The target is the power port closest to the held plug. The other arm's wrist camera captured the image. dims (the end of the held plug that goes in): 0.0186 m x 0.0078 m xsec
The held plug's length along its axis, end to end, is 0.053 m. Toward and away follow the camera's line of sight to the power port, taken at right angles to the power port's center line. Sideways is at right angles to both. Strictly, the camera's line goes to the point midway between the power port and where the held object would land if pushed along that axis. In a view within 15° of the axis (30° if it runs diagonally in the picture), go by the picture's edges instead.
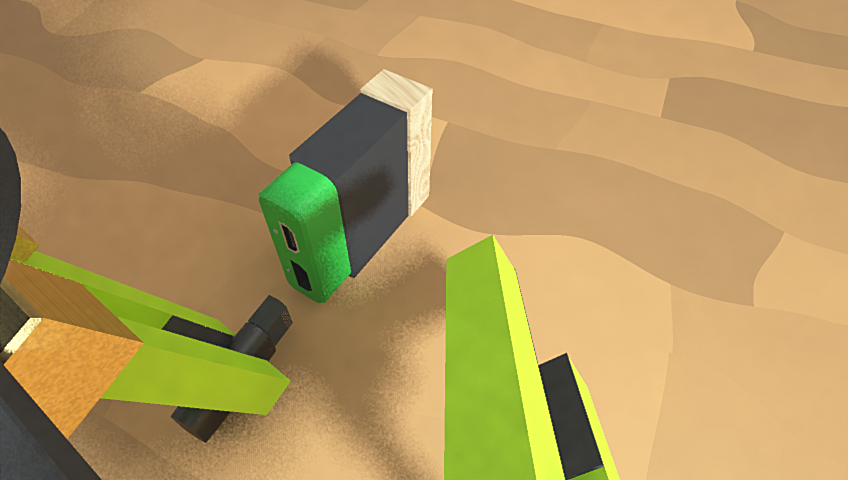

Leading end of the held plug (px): (282, 310)
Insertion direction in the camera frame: [0.54, -0.66, 0.52]
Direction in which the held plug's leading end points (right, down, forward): [0.46, -0.70, 0.54]
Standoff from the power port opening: 13.9 mm
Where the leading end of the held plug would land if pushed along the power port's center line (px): (304, 286)
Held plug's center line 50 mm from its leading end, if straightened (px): (185, 414)
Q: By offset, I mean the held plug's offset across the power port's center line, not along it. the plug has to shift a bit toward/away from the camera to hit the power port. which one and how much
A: toward, 5.4 mm
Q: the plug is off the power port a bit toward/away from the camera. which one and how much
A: away, 5.4 mm
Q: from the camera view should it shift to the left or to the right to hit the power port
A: to the left
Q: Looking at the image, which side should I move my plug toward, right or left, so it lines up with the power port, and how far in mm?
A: Left, 3.3 mm
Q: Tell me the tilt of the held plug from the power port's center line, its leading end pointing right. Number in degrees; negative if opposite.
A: -4.6
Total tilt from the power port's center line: 5.2°
